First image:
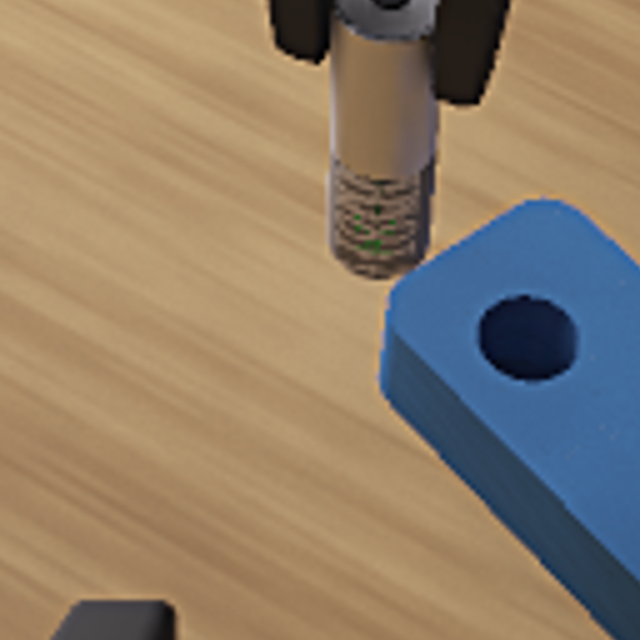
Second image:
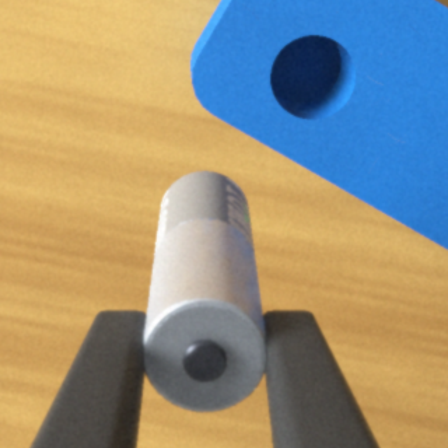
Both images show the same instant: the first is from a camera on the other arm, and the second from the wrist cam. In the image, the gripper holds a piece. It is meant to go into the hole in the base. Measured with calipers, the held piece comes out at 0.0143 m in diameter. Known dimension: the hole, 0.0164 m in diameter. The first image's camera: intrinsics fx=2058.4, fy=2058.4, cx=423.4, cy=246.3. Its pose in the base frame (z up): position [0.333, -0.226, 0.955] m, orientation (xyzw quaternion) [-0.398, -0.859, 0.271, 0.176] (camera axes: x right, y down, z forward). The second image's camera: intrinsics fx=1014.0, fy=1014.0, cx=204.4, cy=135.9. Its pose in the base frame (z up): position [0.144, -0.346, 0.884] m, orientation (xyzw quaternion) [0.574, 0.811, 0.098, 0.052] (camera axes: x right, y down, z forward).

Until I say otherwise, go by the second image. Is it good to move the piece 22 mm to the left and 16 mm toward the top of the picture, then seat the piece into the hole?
No. That move goes the wrong way. Swing the piece's back end 2° toward the top of the picture, pivoting on its tip. Shift the piece 22 mm to the right and 16 mm toward the top of the picture. Then push it straight in.
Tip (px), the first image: [378, 239]
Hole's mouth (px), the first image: [528, 338]
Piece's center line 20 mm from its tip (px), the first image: [383, 151]
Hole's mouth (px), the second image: [312, 77]
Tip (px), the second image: [204, 212]
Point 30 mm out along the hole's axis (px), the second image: [337, 107]
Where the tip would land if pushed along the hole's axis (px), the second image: [199, 161]
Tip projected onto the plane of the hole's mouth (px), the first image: [363, 375]
